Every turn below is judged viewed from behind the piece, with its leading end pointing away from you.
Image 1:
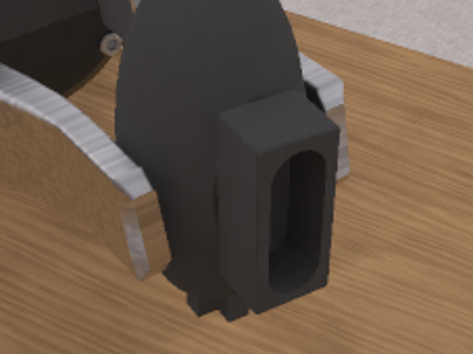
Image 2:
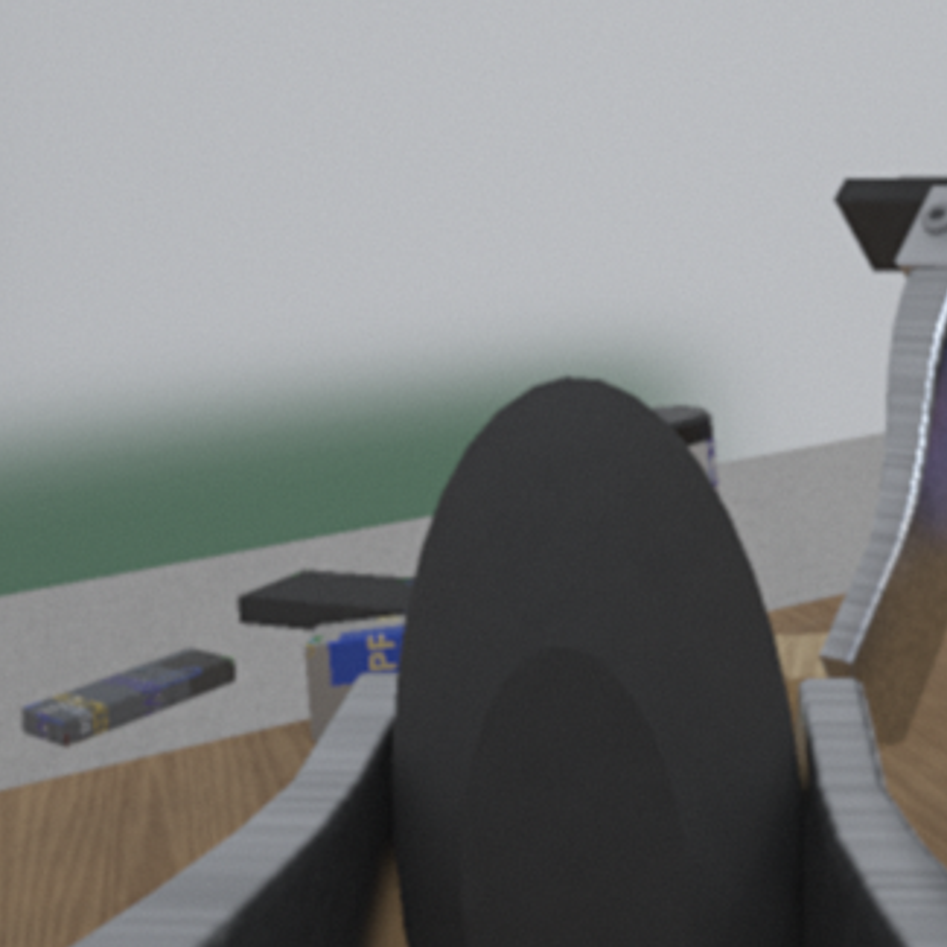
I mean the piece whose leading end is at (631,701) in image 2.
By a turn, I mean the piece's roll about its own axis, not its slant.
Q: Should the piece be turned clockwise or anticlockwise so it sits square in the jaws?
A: Clockwise
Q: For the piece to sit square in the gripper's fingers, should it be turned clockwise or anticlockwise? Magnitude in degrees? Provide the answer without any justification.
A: Clockwise, 6°
